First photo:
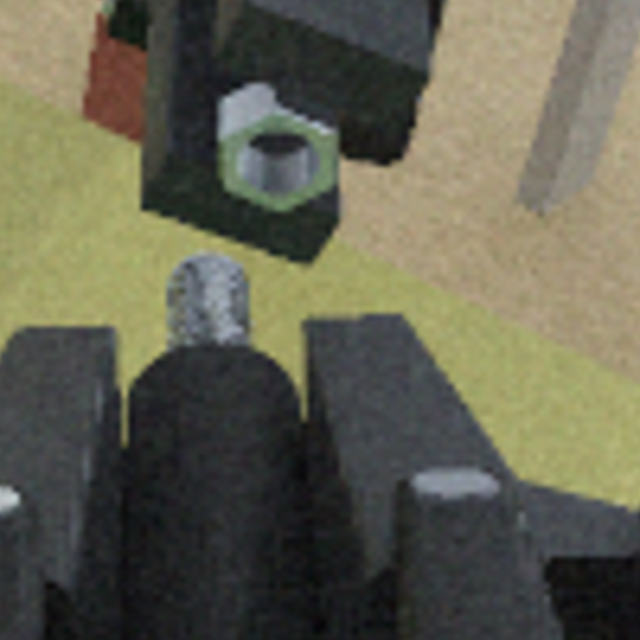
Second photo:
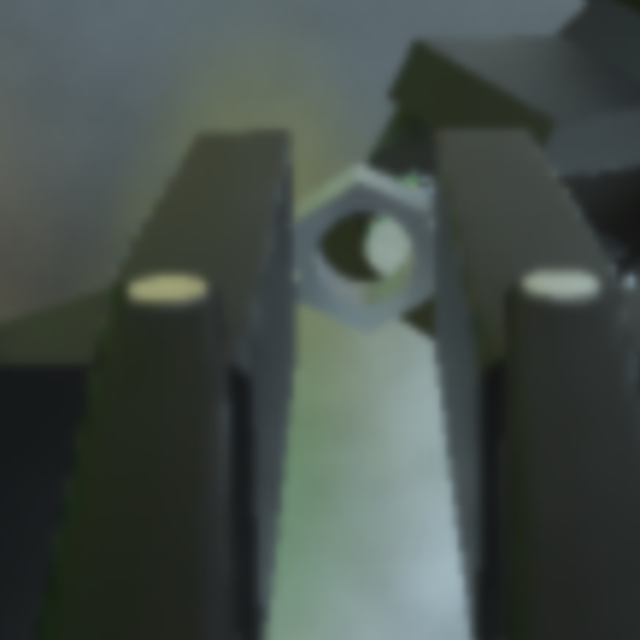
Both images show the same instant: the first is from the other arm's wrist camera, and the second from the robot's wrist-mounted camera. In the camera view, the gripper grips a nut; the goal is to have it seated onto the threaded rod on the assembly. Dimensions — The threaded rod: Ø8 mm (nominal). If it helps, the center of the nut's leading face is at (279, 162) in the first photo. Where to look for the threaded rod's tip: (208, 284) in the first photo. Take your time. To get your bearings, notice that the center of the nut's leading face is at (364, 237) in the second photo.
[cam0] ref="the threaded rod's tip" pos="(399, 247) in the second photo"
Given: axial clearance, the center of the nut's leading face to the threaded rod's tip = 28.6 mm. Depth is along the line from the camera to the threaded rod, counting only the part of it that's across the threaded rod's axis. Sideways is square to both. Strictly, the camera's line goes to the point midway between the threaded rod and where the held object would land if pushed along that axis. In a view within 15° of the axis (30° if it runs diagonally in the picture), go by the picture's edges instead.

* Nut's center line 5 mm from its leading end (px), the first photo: (278, 134)
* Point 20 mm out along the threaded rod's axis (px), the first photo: (203, 173)
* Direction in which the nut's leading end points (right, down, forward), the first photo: [0.00, 0.73, -0.68]
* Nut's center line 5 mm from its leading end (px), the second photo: (364, 253)
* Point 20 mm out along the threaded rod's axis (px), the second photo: (378, 302)
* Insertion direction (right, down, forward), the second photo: [0.10, -0.29, 0.95]
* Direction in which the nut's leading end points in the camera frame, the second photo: [-0.03, -0.30, 0.95]
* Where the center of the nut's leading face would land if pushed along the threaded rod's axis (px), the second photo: (396, 166)
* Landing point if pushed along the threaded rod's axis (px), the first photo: (294, 316)
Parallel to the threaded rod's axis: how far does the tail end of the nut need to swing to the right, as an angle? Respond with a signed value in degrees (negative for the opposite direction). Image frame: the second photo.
-7
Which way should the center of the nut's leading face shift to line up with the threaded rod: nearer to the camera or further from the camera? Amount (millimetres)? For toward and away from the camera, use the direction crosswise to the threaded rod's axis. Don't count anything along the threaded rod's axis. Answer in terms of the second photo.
Further, 8.6 mm
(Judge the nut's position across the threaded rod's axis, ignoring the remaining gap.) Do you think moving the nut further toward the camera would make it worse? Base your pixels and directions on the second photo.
Yes
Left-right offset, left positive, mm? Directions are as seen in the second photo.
3.8 mm
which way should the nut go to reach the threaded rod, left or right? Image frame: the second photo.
right
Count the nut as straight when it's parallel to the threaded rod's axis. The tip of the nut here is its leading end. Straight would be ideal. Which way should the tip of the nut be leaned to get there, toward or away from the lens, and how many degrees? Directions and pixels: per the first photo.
Toward the lens, 7°
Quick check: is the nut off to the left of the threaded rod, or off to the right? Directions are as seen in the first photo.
It's off to the right.
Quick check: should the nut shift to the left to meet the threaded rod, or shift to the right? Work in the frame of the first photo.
It should shift to the left.
